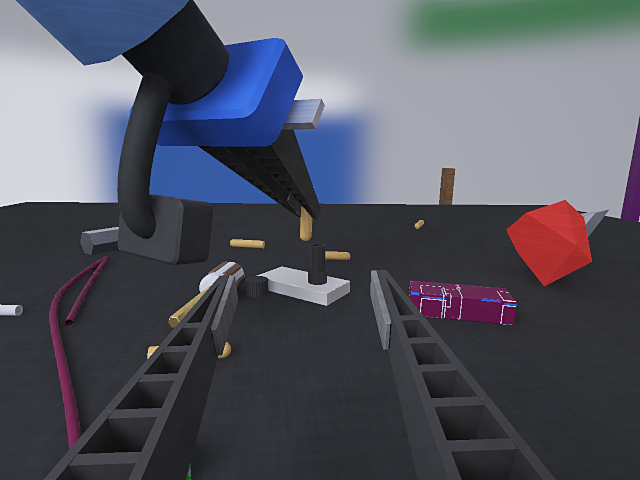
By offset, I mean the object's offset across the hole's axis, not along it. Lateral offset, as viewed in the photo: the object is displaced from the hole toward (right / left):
Left
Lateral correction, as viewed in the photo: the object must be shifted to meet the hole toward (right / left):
Right
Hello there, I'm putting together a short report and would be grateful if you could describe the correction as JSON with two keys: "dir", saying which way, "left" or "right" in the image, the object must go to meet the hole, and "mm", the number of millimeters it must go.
{"dir": "right", "mm": 11.0}
